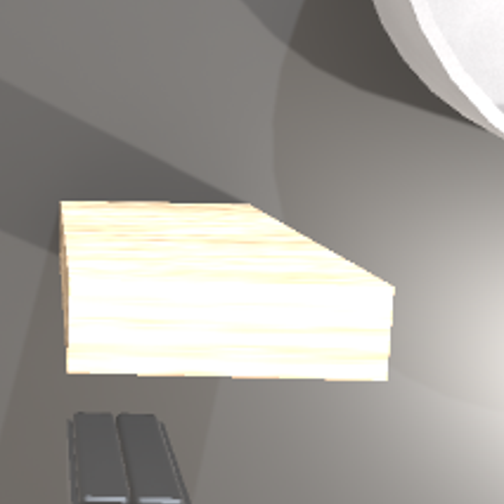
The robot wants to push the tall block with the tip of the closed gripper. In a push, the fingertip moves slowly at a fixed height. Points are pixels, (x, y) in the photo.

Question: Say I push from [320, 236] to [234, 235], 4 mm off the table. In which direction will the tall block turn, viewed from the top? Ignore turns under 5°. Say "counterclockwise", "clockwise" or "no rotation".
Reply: no rotation
